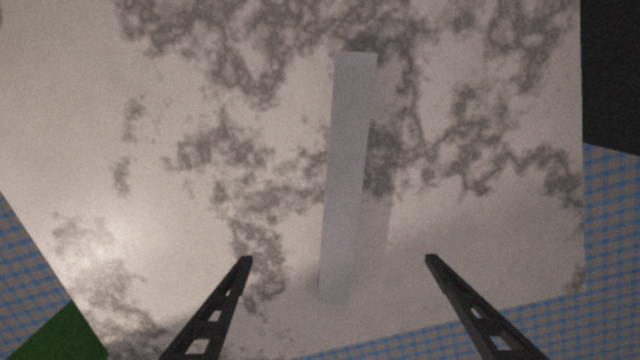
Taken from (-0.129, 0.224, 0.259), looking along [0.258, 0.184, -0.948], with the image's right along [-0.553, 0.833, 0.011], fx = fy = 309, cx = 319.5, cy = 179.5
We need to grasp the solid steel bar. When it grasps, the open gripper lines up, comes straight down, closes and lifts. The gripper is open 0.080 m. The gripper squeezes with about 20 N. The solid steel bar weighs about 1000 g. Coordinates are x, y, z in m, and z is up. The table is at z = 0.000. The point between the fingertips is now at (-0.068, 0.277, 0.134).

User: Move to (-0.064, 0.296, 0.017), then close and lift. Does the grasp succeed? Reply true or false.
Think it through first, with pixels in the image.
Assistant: Open fingertips: (297, 194) and (392, 193)
Their height above the table: 0.017 m
Way in: clear.
The fingers overlap it by 0.003 m from their tips.
Width at the pads: 0.029 m
Once gripped, the pads press on it head-on.
Weight: about 1000 g
Center of mass: (342, 191), 0.001 m horizontally from the middle of where it's gripped
The pads can hold that.
Answer: true
